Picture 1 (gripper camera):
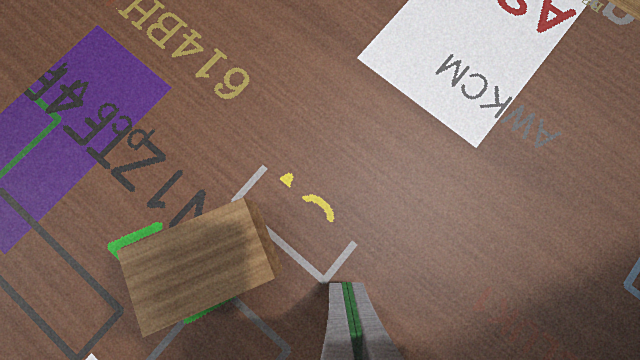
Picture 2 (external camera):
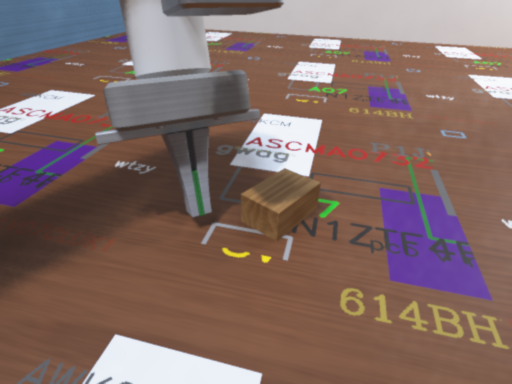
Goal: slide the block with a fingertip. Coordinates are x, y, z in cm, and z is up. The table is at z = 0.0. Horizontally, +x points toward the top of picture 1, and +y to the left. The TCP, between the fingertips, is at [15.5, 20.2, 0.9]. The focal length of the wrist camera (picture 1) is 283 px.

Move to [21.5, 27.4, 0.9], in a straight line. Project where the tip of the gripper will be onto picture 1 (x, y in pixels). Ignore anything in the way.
[177, 151]

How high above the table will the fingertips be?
0.9 cm

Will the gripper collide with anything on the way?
Yes.
